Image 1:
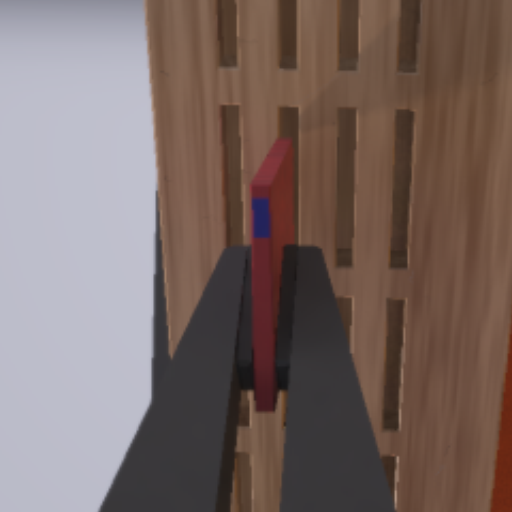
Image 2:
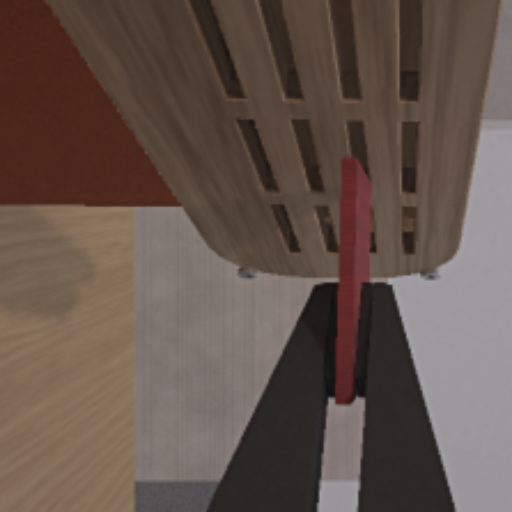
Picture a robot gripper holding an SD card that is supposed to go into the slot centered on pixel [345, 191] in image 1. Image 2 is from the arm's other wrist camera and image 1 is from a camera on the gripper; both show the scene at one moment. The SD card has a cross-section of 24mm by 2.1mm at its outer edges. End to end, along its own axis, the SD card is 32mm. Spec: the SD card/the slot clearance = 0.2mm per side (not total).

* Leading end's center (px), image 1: [286, 227]
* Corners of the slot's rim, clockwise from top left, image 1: [337, 108], [356, 109], [352, 267], [335, 267]
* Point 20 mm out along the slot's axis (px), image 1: [341, 273]
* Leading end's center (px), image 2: [358, 171]
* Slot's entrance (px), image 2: [309, 160]
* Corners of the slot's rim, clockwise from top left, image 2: [290, 120], [307, 120], [324, 193], [310, 193]
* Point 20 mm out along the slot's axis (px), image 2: [300, 285]
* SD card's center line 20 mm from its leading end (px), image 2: [354, 308]
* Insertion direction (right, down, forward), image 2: [0.00, -0.91, 0.41]
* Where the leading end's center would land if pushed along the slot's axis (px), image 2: [358, 149]
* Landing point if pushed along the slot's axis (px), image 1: [288, 213]

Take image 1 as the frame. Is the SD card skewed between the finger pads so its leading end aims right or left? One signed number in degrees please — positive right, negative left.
-0.6

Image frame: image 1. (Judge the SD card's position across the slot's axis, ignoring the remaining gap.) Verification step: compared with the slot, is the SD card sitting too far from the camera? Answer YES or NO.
YES

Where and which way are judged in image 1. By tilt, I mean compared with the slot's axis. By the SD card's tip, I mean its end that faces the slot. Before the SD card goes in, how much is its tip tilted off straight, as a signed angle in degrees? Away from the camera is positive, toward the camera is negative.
+17.1°

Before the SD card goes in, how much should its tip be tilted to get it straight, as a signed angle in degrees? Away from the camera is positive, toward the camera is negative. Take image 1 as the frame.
-17.1°

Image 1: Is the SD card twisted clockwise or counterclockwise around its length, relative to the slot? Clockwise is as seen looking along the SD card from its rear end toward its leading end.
Counterclockwise

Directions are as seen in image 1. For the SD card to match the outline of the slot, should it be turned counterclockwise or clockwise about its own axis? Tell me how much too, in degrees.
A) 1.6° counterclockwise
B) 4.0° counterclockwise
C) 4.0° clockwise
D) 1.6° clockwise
D
